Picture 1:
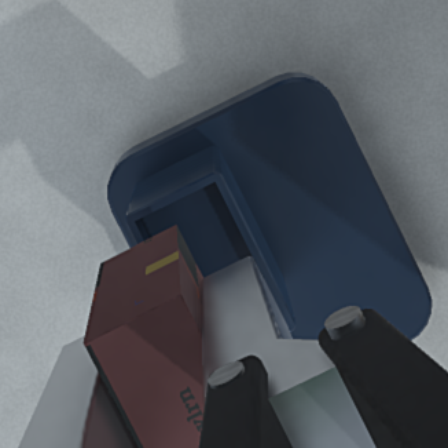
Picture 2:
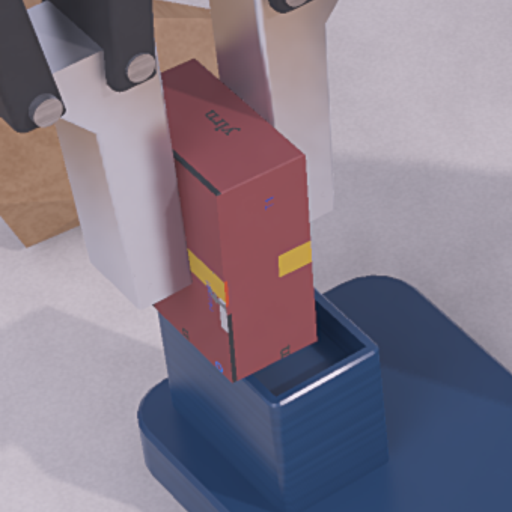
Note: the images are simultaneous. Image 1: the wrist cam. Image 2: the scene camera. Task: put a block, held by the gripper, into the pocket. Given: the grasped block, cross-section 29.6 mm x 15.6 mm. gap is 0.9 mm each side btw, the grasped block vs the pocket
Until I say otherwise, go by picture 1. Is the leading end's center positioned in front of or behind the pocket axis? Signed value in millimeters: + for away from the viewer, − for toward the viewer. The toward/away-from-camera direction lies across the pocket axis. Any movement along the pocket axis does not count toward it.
5.2
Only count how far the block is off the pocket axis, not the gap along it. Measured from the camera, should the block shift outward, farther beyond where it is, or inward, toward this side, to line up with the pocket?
Inward
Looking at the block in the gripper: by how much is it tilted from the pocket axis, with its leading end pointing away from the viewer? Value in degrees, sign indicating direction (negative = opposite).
1
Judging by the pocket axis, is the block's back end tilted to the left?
no
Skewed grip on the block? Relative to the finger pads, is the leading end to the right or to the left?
left
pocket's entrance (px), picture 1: (210, 273)
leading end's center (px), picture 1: (174, 314)
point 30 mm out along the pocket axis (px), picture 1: (213, 336)
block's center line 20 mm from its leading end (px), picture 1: (176, 358)
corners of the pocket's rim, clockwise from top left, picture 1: (134, 221), (215, 181), (287, 324), (206, 363)
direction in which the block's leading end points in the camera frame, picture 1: [-0.04, -0.05, 1.00]
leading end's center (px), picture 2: (221, 312)
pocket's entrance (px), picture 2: (265, 318)
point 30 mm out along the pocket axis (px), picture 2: (246, 178)
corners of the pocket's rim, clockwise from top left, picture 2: (165, 291), (255, 244), (366, 346), (275, 397)
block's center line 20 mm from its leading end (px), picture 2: (213, 215)
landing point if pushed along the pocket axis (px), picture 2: (226, 347)
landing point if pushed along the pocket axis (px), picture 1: (175, 298)
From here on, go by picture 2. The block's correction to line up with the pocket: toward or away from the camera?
Away
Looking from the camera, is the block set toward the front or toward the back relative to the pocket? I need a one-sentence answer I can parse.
It is set toward the front.
